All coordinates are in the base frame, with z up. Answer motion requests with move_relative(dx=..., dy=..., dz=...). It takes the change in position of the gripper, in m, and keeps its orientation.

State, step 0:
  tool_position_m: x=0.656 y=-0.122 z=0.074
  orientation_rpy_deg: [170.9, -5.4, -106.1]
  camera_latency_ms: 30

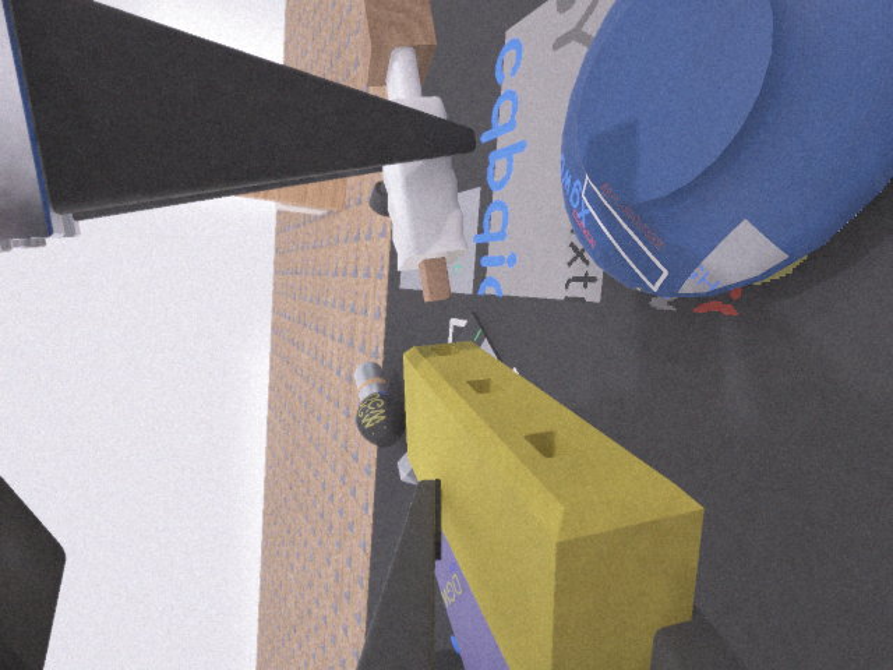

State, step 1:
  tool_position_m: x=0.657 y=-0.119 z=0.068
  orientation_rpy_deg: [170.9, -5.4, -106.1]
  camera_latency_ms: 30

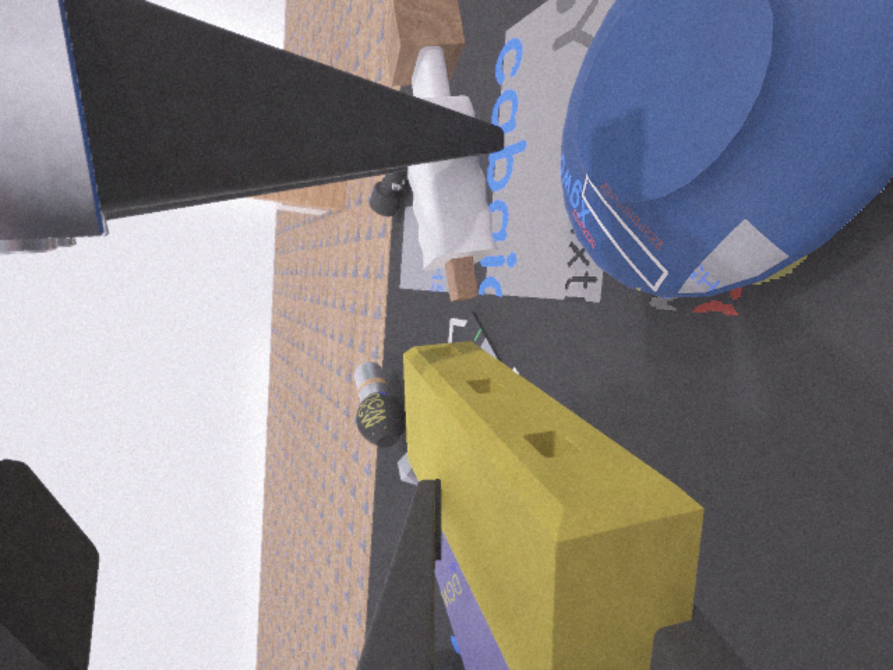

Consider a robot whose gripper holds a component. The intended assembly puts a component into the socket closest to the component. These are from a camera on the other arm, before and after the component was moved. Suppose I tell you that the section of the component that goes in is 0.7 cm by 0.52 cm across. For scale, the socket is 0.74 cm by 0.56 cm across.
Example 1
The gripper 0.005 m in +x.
move_relative(dx=0.005, dy=0.000, dz=0.000)
